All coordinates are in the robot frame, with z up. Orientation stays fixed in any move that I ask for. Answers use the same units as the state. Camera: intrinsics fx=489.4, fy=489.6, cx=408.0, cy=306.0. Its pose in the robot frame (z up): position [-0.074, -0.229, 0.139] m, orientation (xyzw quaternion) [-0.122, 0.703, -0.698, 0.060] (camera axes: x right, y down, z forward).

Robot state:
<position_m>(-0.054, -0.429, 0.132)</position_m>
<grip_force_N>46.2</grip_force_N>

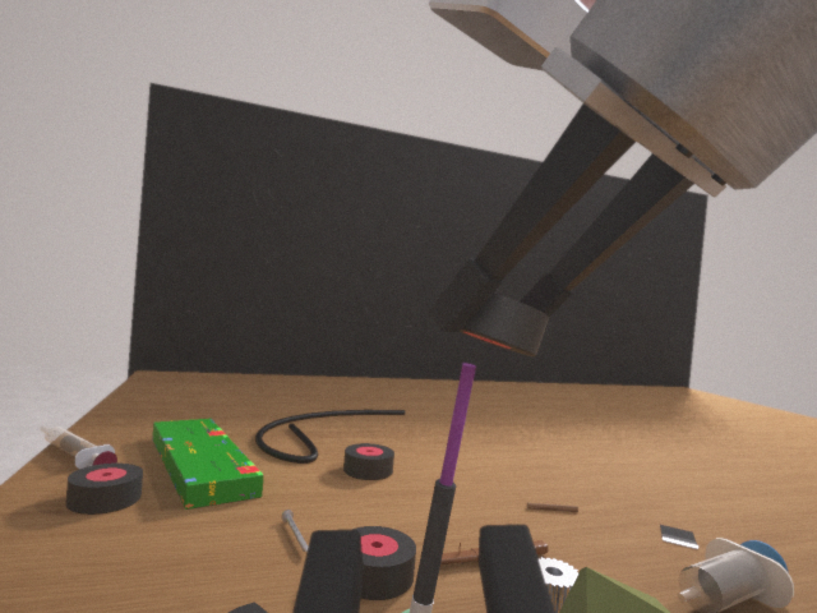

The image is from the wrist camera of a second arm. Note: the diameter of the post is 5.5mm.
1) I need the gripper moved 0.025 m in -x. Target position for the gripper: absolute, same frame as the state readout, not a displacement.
(-0.079, -0.429, 0.132)
